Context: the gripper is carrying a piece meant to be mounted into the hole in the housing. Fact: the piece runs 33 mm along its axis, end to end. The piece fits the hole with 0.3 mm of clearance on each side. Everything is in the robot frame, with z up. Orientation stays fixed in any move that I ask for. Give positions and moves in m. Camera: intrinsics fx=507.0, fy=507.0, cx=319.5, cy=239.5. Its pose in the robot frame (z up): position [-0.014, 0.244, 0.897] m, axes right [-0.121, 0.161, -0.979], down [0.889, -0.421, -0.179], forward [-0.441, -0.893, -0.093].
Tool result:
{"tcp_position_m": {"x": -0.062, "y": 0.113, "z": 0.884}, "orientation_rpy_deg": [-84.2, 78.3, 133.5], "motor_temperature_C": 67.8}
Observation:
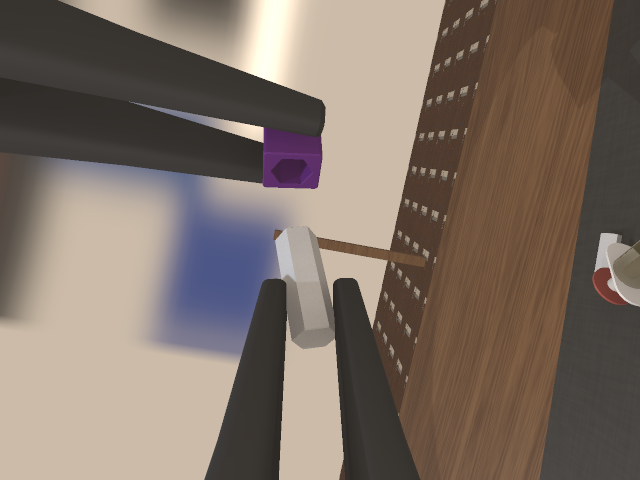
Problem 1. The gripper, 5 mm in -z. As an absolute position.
{"x": -0.062, "y": 0.113, "z": 0.879}
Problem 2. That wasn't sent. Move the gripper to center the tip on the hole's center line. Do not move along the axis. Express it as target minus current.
{"x": 0.000, "y": 0.004, "z": 0.001}
